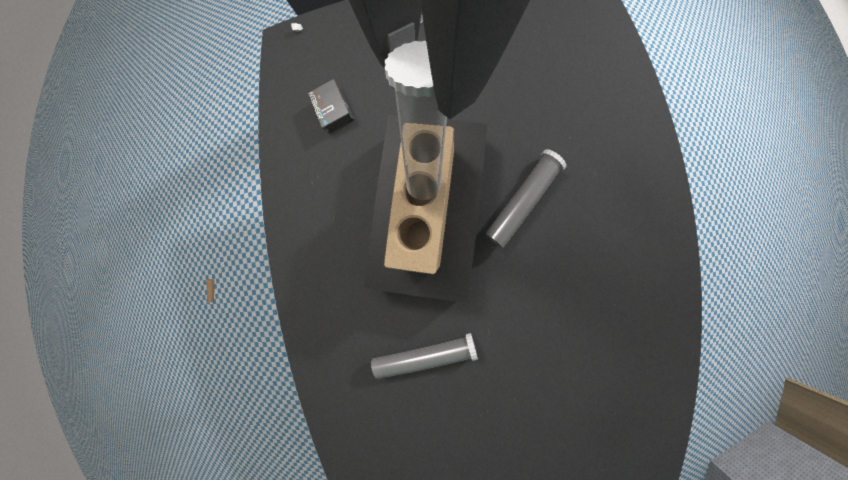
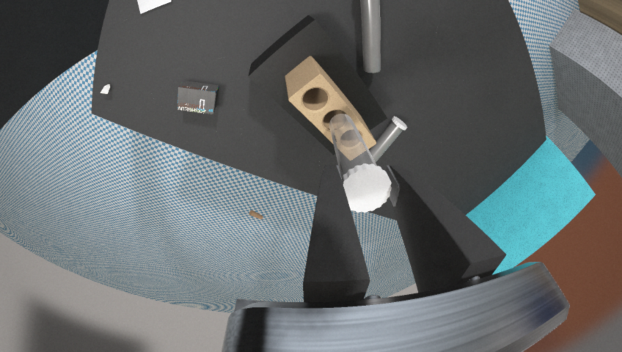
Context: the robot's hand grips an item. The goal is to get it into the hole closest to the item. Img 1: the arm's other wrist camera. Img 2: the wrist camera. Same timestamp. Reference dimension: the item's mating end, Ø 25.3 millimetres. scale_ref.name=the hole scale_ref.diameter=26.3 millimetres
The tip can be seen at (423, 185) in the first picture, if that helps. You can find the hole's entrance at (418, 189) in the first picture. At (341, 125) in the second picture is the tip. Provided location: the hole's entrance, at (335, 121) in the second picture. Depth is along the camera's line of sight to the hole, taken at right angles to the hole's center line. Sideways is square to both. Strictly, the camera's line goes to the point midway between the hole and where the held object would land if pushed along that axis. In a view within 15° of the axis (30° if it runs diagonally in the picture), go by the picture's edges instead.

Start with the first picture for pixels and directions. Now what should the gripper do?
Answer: Tilt the item's back end 5.1° to the left and 16.3° toward the bottom of the picture, pivoting on its tip. Shift the item 5.1 mm to the left and 0.8 mm toward the bottom of the picture. Then guide it straight in.
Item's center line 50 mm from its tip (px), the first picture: (422, 149)
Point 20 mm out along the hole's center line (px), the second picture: (339, 131)
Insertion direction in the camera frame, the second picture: [-0.16, -0.69, 0.70]
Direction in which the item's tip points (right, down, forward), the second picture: [-0.01, -0.49, 0.87]
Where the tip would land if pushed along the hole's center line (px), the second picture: (338, 117)
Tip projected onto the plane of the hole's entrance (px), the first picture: (425, 188)
